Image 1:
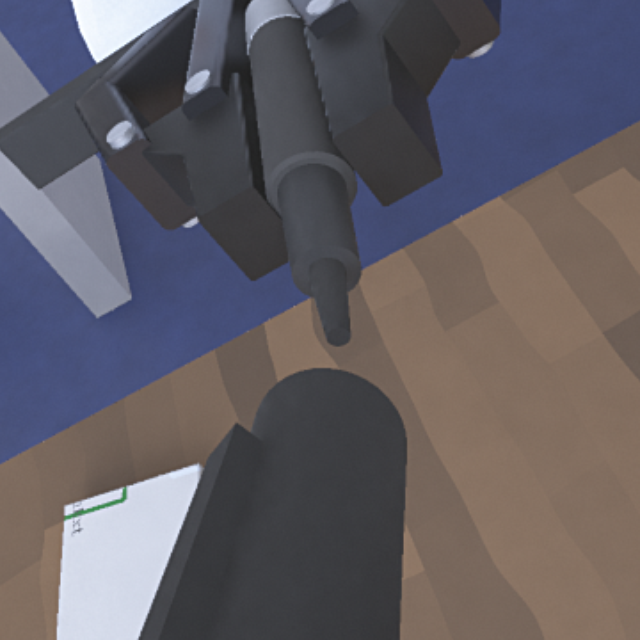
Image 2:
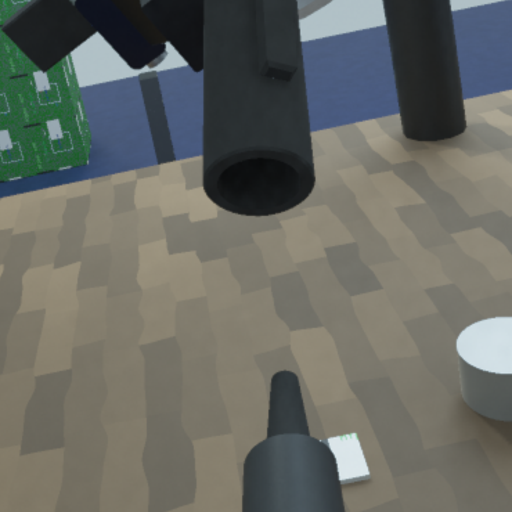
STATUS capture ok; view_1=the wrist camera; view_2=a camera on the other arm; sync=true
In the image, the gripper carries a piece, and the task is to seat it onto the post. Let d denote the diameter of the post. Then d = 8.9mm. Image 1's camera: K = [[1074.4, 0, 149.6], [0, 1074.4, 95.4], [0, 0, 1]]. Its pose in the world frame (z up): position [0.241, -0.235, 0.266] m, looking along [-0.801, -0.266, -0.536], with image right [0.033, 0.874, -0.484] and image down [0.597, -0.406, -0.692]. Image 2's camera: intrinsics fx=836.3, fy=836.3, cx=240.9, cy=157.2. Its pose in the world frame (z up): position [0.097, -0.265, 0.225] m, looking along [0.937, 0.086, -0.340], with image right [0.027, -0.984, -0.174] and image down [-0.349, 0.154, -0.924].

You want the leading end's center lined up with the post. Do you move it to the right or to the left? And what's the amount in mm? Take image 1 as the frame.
Right, 2.4 mm
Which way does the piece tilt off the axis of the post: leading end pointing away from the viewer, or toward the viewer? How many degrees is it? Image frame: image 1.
Away, 21 degrees
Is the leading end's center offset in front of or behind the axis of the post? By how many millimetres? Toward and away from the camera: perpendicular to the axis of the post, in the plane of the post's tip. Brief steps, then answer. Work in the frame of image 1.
Image 1: leading end at (329,437), post at (338,337)
Image 2: leading end at (259,184), post at (284,381)
Let g be the gap along the axis, d the offset away from image 1's camera, and s the offset to the right in image 1
s ≈ -2.4 mm
In image 1 it looks 8.1 mm out along the axis: 0.69 g + 0.73 d + 0.01 s = 8.1
In image 2 it looks 21.8 mm out along the axis: 0.68 g - 0.68 d - 0.29 s = 21.8
Solving: g = 21.7 mm, d = -9.4 mm
=> In front, 9.4 mm
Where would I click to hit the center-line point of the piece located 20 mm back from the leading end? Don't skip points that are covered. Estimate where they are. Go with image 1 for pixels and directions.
(303,583)
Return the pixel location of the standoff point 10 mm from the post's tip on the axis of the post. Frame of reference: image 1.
(351,407)
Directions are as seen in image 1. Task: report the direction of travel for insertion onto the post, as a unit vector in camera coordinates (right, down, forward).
[0.02, -0.50, 0.86]
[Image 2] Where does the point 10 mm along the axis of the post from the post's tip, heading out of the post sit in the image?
(280,315)
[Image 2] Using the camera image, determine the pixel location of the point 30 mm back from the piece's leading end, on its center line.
(250,11)
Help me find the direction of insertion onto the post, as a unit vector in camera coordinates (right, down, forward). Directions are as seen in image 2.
[0.00, 0.46, -0.89]
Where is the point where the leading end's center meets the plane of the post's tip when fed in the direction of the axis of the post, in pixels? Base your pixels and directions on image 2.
(263,301)
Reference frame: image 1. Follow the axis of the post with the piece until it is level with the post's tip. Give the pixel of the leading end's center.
(304,272)
